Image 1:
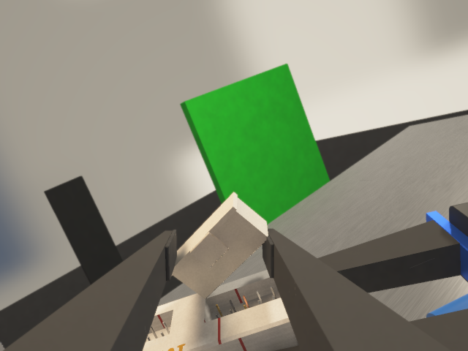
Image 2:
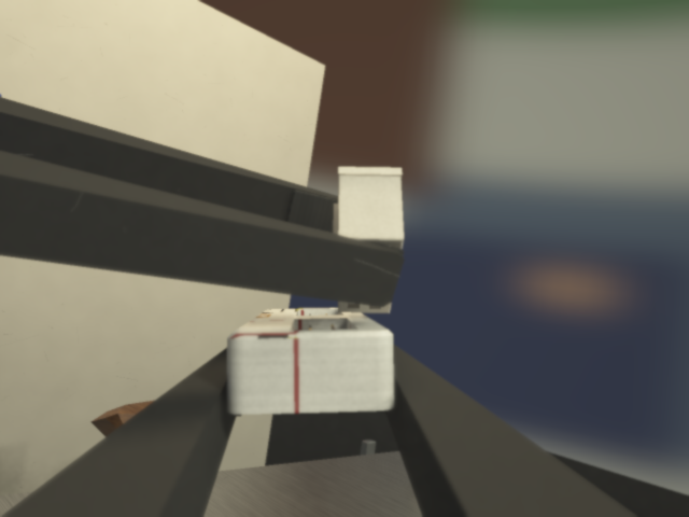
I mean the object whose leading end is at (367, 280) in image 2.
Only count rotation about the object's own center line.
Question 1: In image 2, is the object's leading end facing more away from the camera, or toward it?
Toward
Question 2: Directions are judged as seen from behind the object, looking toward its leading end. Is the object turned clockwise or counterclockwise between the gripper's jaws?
Clockwise
